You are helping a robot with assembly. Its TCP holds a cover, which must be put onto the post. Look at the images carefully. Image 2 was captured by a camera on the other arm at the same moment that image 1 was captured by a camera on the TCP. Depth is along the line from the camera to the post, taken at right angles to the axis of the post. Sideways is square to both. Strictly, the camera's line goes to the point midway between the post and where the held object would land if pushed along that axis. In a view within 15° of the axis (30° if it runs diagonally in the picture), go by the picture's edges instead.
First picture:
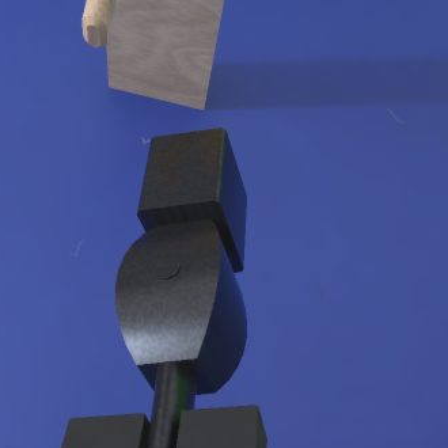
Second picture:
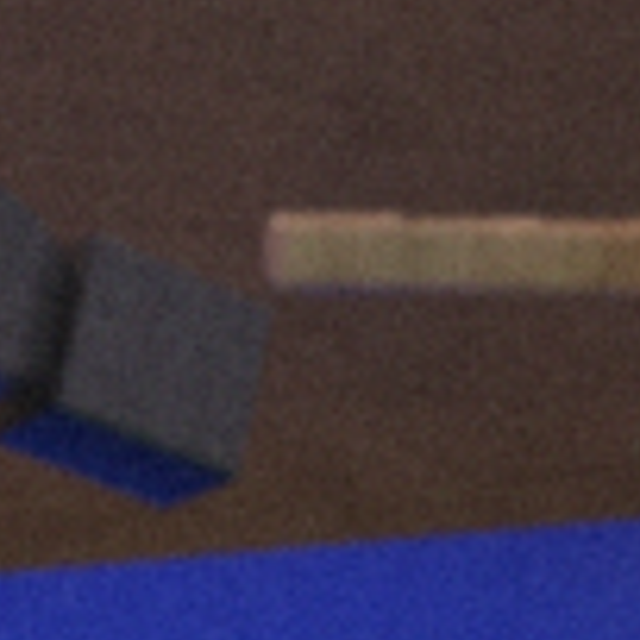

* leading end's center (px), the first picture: [201, 169]
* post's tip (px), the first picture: [93, 36]
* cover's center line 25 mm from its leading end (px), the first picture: [191, 255]
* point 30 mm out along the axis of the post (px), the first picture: [61, 175]
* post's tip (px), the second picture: [270, 252]
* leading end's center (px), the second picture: [218, 409]
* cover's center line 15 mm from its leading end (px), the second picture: [97, 359]
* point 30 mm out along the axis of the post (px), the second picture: [24, 248]
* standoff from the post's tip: 15.2 mm
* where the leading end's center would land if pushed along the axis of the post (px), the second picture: [348, 408]
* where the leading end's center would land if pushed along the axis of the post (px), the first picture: [211, 108]
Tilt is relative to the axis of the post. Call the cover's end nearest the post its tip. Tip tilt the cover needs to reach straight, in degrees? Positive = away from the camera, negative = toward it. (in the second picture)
-5°
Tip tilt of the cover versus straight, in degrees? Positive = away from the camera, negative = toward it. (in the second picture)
+5°
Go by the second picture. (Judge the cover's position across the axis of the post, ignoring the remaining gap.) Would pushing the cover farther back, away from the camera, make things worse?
No
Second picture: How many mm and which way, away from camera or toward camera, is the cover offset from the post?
22.2 mm toward the camera.
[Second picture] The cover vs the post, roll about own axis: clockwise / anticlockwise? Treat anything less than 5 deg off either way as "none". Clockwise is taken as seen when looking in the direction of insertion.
anticlockwise
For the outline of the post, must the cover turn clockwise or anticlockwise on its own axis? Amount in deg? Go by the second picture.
clockwise, 24 deg
